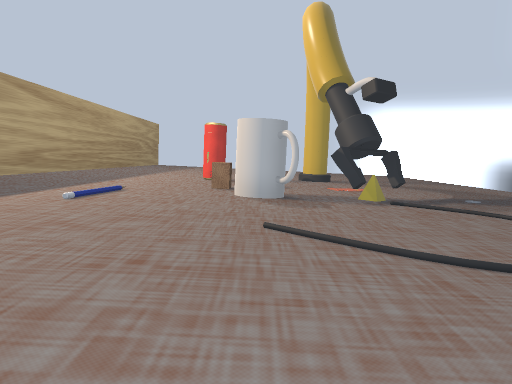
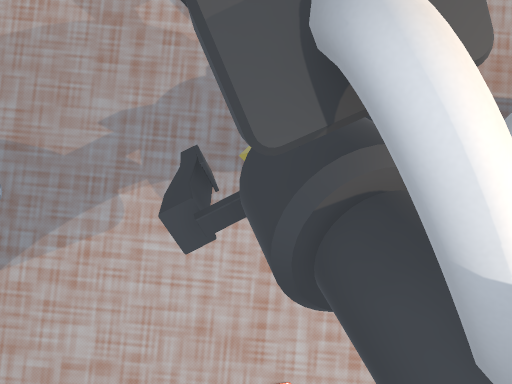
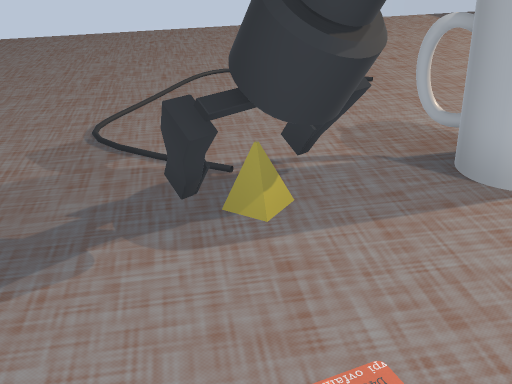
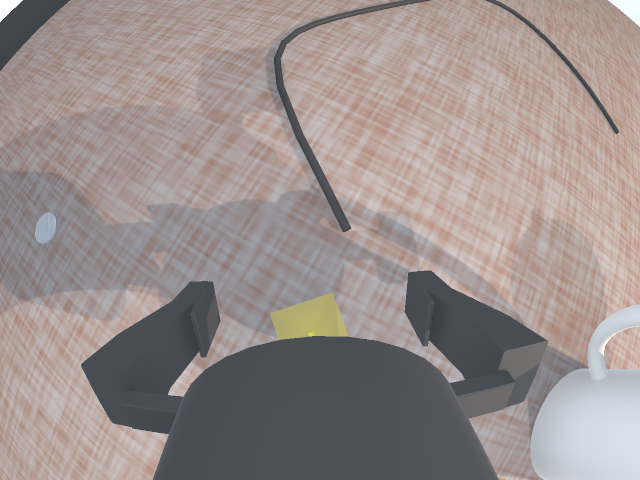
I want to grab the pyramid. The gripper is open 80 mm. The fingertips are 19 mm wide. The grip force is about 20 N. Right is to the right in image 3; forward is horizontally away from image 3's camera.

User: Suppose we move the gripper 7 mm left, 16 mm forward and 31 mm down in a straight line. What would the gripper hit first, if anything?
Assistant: The table
